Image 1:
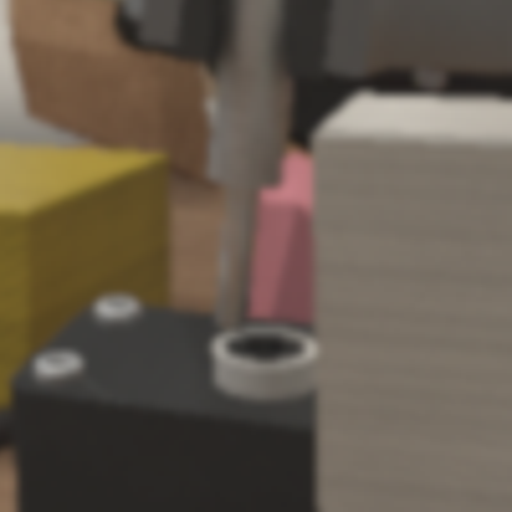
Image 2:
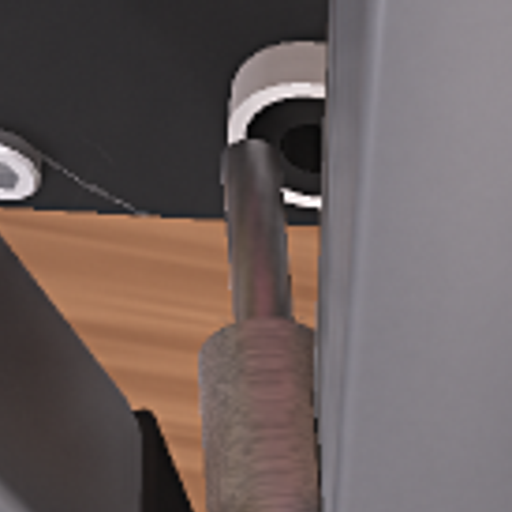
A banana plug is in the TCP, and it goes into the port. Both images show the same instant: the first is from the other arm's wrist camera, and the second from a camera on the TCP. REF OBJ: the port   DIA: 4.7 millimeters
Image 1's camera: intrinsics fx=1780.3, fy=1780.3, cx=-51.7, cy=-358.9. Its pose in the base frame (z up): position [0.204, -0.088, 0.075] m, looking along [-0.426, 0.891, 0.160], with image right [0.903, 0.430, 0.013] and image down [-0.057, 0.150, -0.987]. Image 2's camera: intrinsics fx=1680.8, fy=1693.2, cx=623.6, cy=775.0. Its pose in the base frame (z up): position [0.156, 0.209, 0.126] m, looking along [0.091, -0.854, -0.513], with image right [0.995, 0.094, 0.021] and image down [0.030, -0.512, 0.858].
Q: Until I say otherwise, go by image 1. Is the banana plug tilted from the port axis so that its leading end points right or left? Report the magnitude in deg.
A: Left, 8 degrees

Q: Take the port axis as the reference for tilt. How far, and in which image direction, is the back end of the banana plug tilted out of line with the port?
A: 8° to the right

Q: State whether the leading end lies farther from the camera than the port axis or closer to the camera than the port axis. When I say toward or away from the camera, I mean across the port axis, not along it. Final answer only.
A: Farther

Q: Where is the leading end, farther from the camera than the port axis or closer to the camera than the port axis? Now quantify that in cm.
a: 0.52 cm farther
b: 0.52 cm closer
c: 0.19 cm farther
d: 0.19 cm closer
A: c

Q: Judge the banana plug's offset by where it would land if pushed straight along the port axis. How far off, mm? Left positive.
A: 3.9 mm

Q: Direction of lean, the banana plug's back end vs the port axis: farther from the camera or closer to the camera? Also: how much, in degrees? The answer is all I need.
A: 0 degrees
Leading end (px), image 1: [230, 329]
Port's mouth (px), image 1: [265, 347]
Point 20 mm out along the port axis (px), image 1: [255, 176]
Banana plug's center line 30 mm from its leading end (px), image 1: [254, 78]
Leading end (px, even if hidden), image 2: [250, 154]
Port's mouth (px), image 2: [314, 148]
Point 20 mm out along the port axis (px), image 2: [295, 387]
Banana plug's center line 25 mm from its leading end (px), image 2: [274, 452]
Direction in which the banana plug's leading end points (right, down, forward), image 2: [-0.15, -0.90, 0.41]
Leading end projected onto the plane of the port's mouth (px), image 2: [252, 137]
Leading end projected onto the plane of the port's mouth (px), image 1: [231, 341]
